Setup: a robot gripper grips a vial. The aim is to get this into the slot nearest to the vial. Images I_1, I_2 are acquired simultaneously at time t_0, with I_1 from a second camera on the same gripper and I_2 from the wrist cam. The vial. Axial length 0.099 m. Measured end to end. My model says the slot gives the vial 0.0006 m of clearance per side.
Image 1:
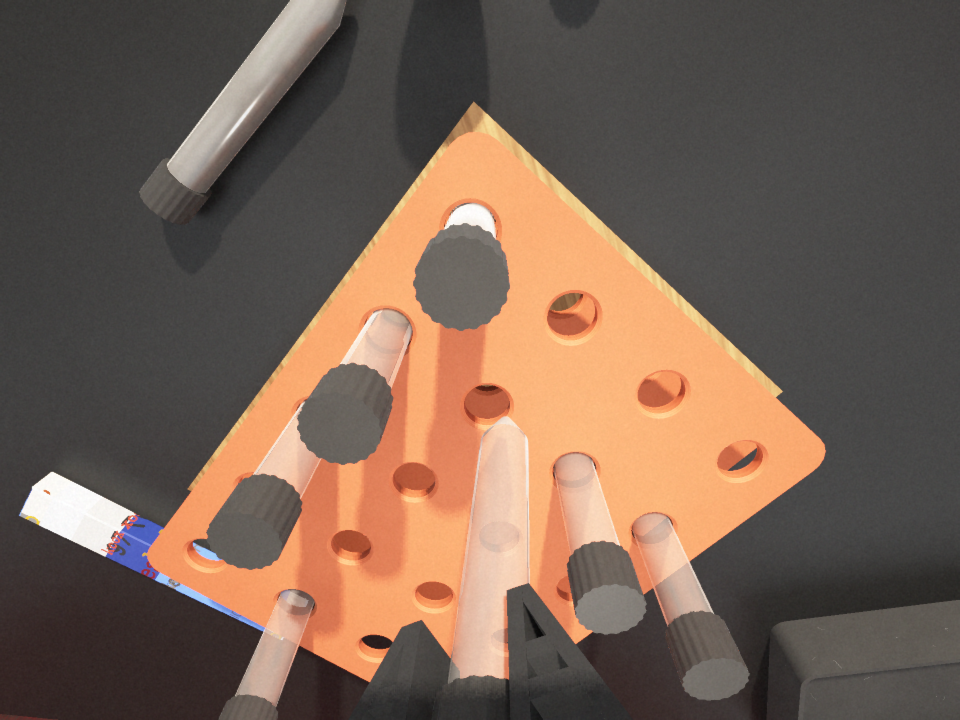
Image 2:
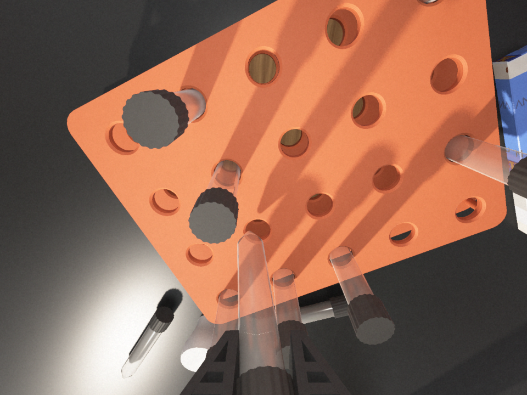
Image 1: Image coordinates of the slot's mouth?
[486, 407]

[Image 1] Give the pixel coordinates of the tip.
[505, 421]

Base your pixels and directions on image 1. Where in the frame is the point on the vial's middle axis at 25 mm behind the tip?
[502, 472]

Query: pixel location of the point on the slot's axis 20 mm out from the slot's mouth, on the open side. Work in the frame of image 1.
[486, 441]

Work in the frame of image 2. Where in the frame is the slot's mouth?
[257, 231]

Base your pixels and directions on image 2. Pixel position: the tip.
[249, 233]

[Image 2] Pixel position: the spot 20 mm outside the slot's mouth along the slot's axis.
[258, 250]

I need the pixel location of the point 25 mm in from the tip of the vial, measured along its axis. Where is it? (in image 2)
[251, 260]

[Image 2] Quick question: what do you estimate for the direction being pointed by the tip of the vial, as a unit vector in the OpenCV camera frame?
[-0.09, -0.41, 0.91]

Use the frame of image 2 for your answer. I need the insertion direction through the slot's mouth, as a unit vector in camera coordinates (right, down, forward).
[-0.02, -0.41, 0.91]

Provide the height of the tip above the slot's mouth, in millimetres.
7

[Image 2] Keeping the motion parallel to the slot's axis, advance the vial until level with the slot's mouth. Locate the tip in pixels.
[249, 226]

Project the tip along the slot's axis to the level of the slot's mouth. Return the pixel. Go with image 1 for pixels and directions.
[504, 409]

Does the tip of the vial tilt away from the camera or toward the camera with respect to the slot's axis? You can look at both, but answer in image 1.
toward

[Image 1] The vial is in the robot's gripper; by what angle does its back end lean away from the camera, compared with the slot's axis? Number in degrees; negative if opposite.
1.6

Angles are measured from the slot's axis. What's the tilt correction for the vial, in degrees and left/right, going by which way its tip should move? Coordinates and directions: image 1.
3.9° left

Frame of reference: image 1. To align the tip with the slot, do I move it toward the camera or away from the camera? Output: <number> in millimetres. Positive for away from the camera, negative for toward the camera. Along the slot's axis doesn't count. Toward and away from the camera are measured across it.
-1
